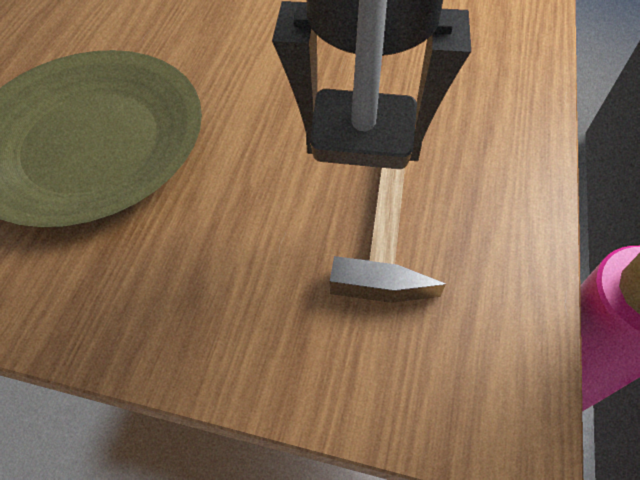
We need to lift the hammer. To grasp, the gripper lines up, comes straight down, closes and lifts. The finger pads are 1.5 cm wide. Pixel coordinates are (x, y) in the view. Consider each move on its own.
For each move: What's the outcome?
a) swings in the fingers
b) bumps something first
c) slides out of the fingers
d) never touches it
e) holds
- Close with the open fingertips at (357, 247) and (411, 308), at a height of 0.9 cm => e
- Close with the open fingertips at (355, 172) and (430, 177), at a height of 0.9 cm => a
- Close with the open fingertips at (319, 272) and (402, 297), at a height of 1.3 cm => b
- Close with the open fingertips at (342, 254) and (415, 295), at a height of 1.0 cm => b
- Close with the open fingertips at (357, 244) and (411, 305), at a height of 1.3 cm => e
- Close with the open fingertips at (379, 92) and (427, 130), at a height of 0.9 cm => c
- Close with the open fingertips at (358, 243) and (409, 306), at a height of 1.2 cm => e
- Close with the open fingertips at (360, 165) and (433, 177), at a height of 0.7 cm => a
